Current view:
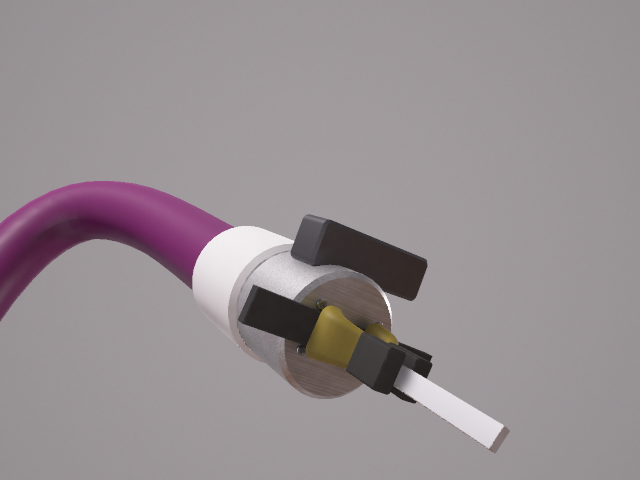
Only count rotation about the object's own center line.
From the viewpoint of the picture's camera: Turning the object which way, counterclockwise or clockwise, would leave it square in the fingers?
counterclockwise
